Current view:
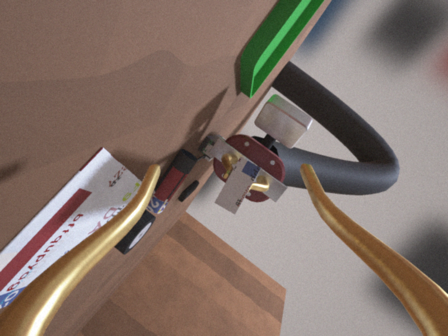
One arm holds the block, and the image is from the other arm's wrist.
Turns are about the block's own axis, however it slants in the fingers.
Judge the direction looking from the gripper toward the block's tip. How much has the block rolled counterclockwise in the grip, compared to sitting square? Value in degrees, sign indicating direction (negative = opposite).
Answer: -7
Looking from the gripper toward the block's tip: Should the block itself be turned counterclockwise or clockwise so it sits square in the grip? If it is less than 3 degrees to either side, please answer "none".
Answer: Counterclockwise
